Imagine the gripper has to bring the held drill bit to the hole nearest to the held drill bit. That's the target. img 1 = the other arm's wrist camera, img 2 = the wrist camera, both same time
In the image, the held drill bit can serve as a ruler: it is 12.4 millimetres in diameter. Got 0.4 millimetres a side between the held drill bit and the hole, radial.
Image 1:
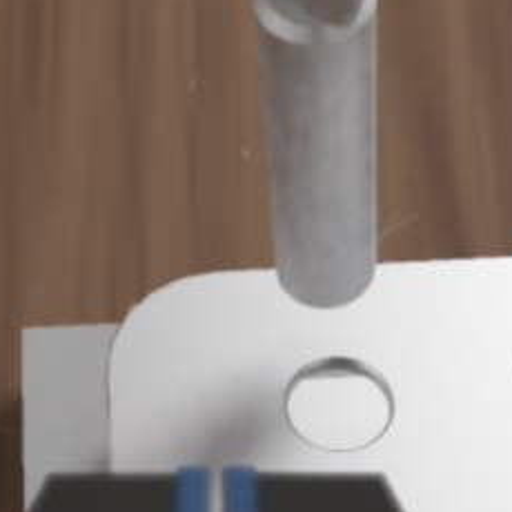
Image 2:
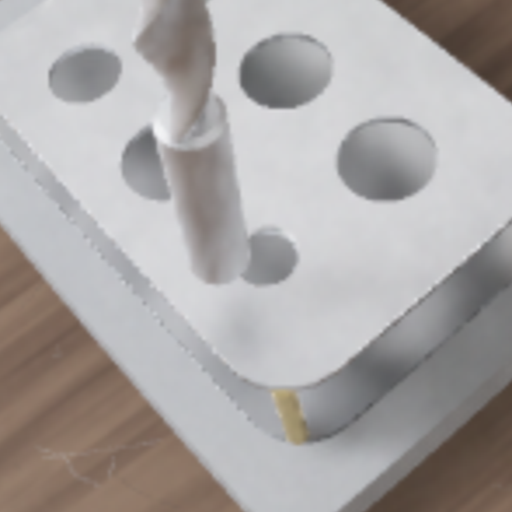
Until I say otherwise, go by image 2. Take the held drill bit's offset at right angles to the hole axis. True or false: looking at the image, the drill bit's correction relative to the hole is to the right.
True
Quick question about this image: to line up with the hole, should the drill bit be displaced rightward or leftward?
It should be displaced rightward.
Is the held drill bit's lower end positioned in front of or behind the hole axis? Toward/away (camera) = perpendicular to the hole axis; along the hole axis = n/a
in front
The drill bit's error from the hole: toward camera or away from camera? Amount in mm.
Toward camera, 6 mm.
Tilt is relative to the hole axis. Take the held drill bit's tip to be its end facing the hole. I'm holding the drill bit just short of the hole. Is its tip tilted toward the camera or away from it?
Away from the camera.
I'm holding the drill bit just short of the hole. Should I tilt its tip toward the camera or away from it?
Toward the camera.
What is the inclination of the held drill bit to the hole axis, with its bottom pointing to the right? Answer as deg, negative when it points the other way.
-3
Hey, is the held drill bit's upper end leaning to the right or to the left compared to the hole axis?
right
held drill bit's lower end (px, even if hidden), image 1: [326, 272]
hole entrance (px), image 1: [339, 403]
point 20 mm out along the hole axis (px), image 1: [349, 316]
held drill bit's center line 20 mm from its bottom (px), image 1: [322, 176]
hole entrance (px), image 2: [266, 255]
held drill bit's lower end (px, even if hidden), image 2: [219, 259]
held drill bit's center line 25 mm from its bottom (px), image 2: [206, 196]
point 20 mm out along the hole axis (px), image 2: [252, 205]
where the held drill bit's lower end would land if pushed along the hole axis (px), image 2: [230, 292]
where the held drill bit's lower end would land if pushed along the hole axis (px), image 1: [320, 333]
